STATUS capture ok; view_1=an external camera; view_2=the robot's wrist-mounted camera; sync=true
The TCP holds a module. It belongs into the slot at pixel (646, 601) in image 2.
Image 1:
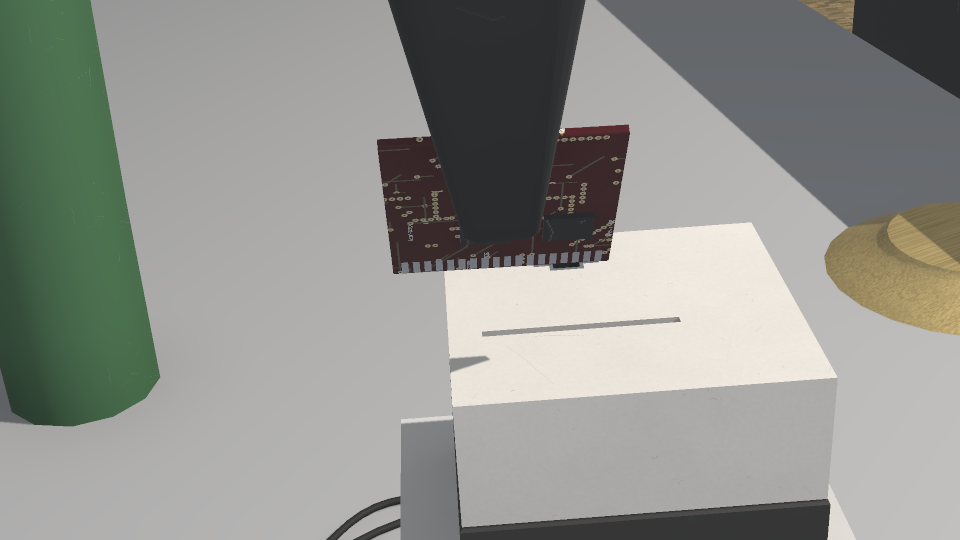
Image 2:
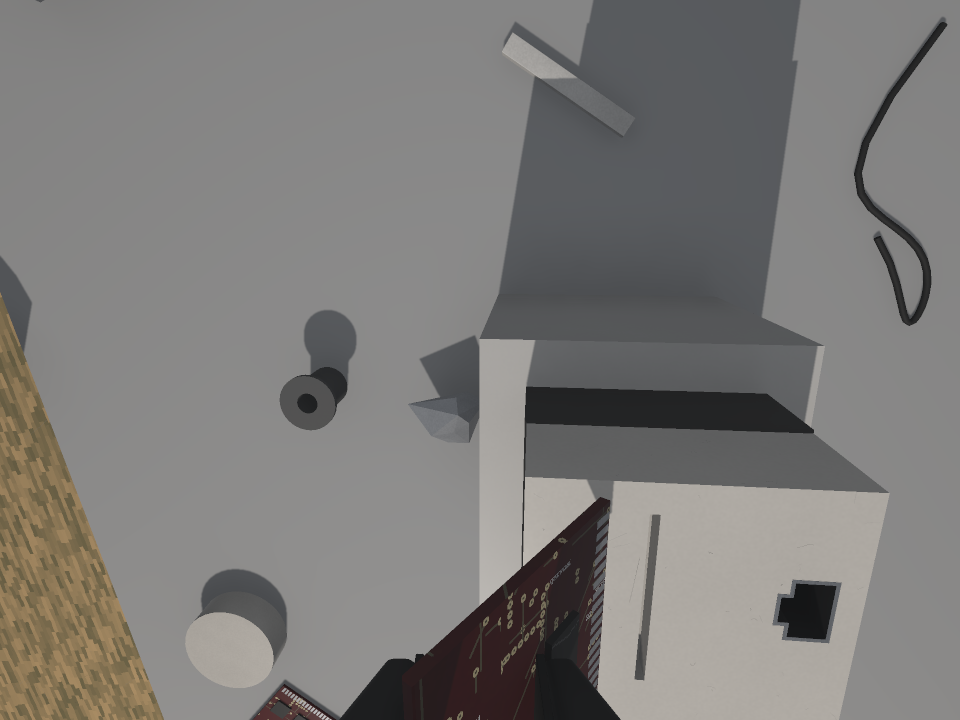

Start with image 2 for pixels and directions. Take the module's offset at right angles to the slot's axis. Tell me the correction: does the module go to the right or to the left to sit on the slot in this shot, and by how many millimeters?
To the right, 8 millimeters
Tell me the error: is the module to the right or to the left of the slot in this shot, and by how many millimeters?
To the left, 8 millimeters
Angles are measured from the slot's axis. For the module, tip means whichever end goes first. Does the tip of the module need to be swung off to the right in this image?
No.
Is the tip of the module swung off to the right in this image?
Yes.
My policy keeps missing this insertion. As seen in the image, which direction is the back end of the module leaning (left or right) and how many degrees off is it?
Left, 32 degrees
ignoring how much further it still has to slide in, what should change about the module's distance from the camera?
make it farther
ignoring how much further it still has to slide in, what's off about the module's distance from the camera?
it's too close
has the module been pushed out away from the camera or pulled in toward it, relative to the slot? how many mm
pulled in toward the camera, 18 mm
